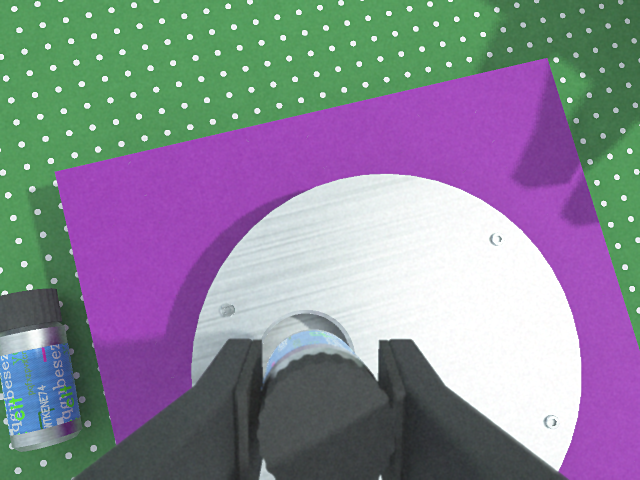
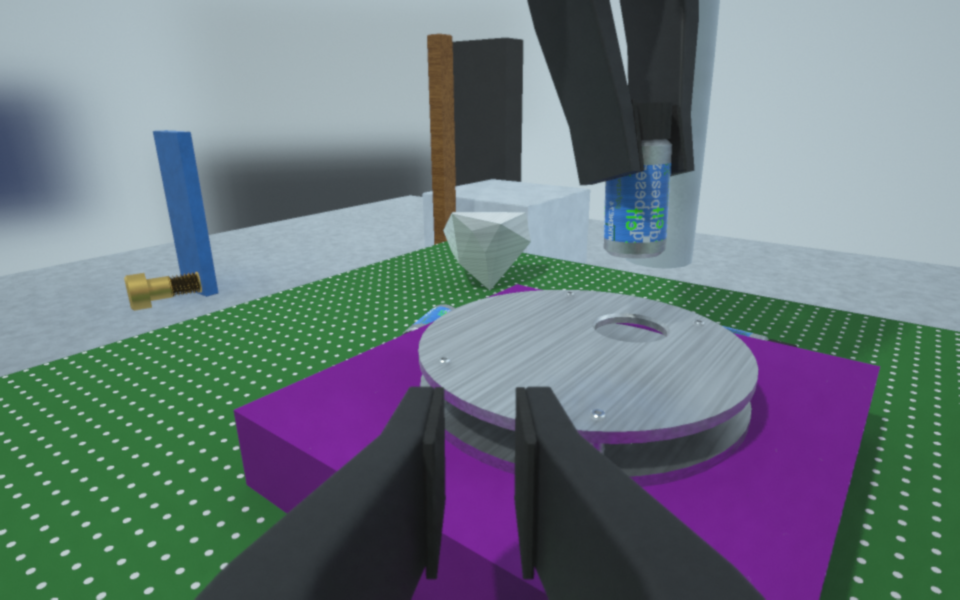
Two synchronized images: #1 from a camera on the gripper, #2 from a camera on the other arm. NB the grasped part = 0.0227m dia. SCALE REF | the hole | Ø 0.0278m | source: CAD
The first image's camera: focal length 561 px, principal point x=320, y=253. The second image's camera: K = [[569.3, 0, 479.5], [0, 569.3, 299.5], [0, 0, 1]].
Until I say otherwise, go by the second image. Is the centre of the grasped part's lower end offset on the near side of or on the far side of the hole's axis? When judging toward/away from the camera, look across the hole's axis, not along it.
Far side
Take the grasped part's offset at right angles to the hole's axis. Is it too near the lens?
No
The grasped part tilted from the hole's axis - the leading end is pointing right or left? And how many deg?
2° right
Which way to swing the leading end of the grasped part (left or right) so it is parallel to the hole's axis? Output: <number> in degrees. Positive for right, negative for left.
-2
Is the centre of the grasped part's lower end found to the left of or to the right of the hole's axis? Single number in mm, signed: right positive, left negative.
-1.1
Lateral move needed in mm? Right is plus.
1.1 mm
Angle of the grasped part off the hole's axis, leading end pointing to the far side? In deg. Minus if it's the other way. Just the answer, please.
-3
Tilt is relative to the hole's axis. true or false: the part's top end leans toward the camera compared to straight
false
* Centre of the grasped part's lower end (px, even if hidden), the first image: x=311, y=374
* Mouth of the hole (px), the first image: x=306, y=359
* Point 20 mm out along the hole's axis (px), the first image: x=309, y=365
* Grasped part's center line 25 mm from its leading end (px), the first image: x=317, y=394
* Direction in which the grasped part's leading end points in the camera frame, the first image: [-0.06, 0.05, 1.00]
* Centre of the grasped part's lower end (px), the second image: x=634, y=253
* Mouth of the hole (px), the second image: x=630, y=327
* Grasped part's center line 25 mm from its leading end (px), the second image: x=636, y=186
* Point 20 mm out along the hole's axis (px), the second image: x=634, y=278
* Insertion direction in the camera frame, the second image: [0.01, 0.94, 0.34]
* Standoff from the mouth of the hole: 29.8 mm
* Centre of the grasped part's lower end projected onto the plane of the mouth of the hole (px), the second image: x=627, y=326
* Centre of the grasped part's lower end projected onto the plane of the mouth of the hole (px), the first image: x=306, y=364
